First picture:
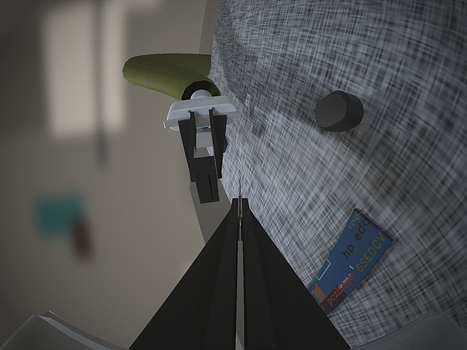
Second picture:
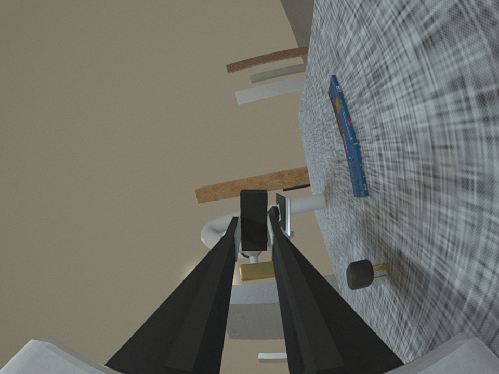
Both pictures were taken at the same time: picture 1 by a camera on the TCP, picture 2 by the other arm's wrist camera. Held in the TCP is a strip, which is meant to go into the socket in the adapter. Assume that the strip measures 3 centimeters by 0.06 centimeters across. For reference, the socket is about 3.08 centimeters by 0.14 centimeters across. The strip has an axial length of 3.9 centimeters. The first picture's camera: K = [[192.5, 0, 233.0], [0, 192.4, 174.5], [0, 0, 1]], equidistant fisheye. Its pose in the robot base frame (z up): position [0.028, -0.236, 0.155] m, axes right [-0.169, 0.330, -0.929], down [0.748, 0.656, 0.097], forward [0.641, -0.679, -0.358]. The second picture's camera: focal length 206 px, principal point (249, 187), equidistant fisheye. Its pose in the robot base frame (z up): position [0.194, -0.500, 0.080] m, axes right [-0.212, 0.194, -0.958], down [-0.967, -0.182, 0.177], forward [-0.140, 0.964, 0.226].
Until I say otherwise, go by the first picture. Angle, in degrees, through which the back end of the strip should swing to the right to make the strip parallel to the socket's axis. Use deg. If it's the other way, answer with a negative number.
10
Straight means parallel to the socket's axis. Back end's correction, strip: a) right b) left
a
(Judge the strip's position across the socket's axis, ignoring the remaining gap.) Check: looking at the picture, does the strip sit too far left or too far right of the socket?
Too far right
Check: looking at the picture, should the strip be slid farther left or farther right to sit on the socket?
Farther left
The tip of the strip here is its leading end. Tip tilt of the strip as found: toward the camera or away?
As found, the tip is tilted 2° away from the camera.
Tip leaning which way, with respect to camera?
Away from the camera.
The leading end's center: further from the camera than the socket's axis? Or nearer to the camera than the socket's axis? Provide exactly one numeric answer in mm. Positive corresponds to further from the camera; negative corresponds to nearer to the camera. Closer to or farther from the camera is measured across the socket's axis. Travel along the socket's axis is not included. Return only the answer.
-2
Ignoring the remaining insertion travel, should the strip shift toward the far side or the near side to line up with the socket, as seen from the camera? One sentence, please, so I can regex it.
It should shift toward the far side.
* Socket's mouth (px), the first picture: (211, 188)
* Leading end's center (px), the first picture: (239, 182)
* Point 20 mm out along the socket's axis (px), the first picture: (212, 205)
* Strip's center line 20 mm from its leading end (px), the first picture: (239, 200)
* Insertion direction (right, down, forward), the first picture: [-0.16, -0.66, 0.73]
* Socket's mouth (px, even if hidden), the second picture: (258, 214)
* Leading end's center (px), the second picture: (290, 218)
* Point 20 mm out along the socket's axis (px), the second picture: (257, 208)
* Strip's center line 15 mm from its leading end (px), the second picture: (284, 213)
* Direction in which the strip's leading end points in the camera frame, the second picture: [0.16, 0.12, -0.98]
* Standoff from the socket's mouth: 2 mm
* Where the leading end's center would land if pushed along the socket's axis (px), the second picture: (290, 219)
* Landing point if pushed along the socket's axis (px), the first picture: (239, 181)
